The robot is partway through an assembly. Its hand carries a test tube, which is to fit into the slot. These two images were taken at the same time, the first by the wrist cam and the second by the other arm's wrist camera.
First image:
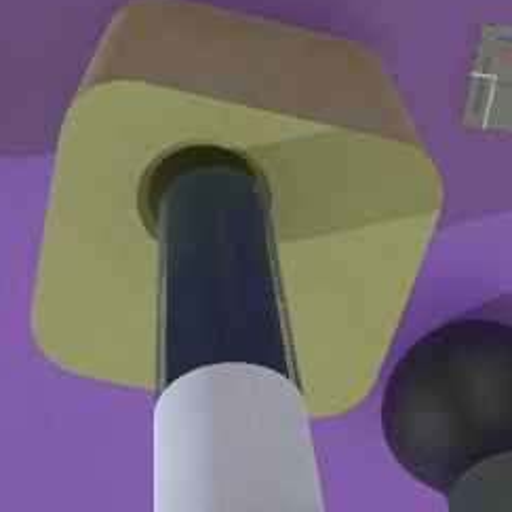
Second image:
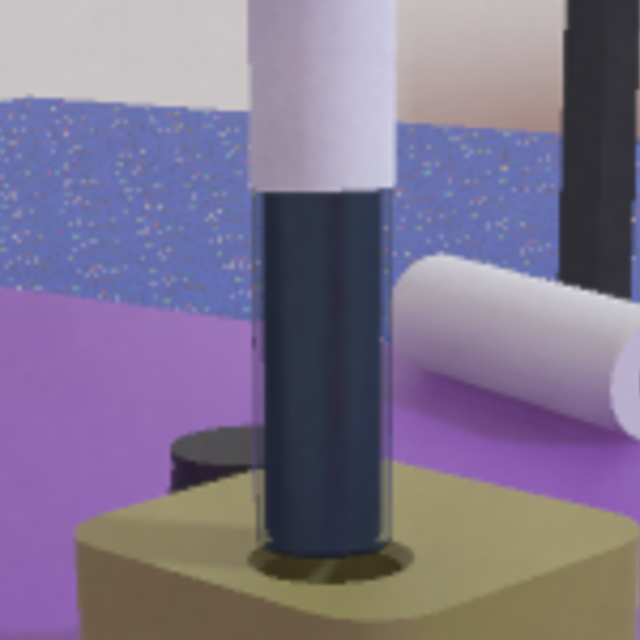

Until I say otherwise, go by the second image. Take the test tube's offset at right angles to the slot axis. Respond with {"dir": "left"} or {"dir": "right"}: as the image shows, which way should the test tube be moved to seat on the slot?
{"dir": "right"}
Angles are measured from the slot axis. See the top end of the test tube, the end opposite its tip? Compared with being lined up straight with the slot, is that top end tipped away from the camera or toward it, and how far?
Away from the camera, 6 degrees.
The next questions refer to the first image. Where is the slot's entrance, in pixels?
[204, 201]
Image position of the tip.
[214, 210]
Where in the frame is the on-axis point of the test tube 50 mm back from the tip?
[232, 444]
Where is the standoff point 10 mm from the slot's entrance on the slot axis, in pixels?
[202, 231]
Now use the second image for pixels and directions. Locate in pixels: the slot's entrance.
[330, 558]
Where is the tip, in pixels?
[323, 546]
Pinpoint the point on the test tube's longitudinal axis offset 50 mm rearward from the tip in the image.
[321, 152]
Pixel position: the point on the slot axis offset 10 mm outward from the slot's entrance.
[330, 483]
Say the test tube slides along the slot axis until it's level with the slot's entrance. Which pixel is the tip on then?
[323, 553]
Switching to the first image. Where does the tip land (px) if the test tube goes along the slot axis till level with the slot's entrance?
[214, 207]
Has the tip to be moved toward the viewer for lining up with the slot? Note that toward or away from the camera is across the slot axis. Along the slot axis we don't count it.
yes
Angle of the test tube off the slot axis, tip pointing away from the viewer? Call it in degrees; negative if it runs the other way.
-5
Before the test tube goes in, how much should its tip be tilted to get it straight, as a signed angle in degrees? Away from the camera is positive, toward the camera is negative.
+5°
